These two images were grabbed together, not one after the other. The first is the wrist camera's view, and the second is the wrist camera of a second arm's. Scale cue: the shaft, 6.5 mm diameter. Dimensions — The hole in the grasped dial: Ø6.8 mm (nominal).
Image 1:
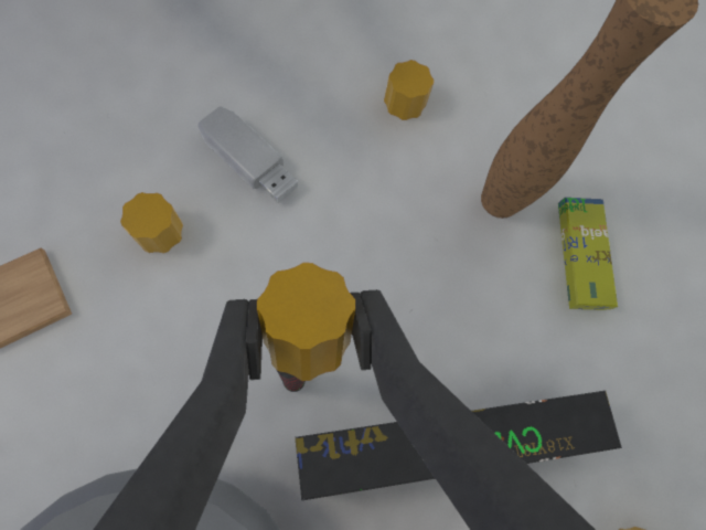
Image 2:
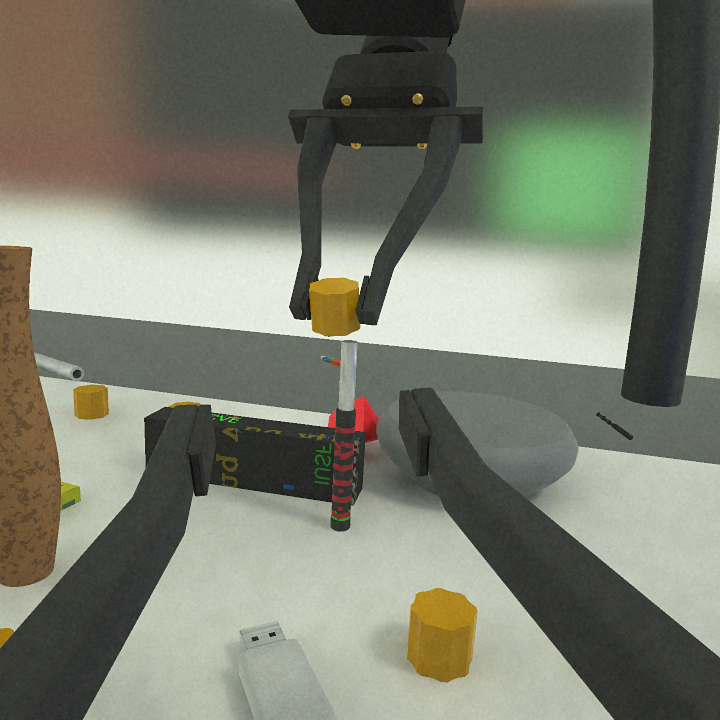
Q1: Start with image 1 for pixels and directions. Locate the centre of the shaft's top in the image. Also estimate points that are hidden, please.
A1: (282, 345)
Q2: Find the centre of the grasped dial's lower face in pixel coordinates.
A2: (307, 339)
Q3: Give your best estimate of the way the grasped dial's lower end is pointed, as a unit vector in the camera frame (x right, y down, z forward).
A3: [-0.06, 0.54, 0.84]
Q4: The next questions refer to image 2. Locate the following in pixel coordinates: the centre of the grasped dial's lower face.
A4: (336, 327)
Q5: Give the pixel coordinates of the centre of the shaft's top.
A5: (349, 341)
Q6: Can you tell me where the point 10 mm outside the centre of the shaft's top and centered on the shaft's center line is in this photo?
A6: (350, 316)
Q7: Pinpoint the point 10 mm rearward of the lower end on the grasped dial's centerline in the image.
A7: (335, 303)
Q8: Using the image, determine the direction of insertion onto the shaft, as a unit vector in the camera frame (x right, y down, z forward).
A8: [-0.05, 0.97, 0.23]
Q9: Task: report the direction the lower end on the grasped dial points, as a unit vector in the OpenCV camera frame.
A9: [0.03, 0.89, 0.45]
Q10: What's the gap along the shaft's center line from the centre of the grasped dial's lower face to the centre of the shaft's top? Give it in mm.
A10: 5.3 mm
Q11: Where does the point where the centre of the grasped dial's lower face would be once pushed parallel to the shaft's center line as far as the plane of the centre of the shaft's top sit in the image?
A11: (335, 340)
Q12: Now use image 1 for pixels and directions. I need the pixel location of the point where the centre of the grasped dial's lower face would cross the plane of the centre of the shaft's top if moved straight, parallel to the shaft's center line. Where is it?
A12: (307, 343)
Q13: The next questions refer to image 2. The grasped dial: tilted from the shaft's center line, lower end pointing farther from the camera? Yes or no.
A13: Yes
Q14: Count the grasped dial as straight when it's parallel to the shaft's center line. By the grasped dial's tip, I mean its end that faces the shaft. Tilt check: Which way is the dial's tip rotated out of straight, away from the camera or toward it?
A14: The tip is rotated 14° away from the camera.
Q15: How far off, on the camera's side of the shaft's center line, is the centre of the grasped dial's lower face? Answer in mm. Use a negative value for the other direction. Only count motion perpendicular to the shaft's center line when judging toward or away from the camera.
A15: -1.7
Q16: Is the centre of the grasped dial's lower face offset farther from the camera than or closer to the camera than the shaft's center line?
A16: Farther
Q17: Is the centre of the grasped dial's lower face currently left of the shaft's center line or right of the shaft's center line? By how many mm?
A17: 5.6 mm left
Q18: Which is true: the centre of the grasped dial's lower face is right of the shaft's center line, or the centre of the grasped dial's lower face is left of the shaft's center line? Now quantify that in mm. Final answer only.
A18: 5.6 mm left
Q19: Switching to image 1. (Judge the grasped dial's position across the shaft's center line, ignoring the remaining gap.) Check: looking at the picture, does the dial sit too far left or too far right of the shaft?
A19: Too far right
